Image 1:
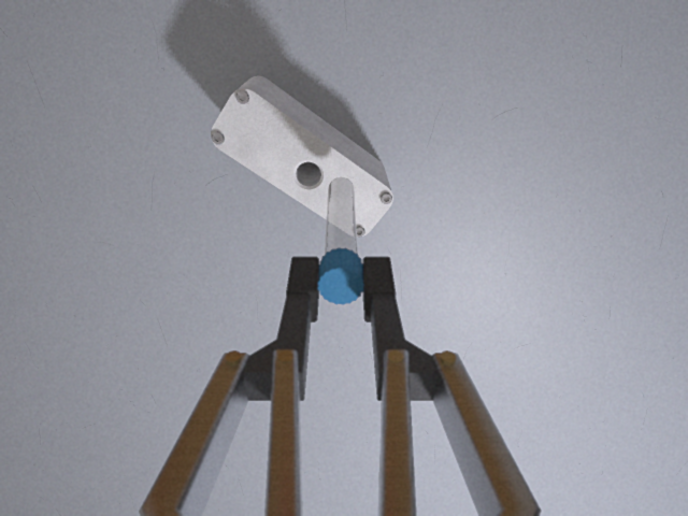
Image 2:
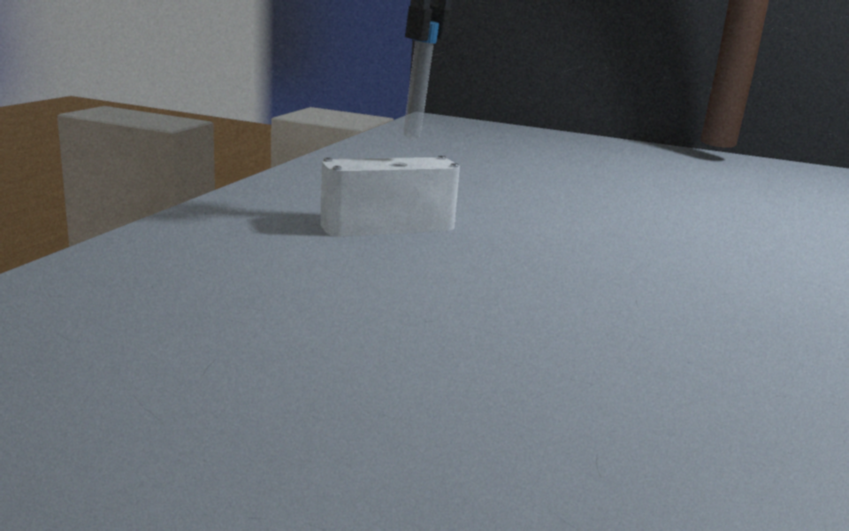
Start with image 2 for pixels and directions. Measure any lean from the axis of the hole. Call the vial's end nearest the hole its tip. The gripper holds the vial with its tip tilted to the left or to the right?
The tip is tilted to the left.

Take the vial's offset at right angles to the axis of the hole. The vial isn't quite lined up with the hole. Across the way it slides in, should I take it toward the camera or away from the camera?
toward

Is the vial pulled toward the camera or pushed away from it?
pushed

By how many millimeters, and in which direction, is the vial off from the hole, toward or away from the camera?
15.4 mm away from the camera

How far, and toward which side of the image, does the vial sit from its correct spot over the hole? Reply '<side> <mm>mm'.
right 9.9mm

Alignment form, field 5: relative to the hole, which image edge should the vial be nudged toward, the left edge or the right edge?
Left edge

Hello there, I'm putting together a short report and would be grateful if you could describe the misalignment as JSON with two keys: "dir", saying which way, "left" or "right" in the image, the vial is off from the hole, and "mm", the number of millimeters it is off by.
{"dir": "right", "mm": 9.9}

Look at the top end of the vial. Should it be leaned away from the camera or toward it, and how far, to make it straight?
Away from the camera, 3.4 degrees

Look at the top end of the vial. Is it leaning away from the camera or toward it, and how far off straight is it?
Toward the camera, 3.4 degrees
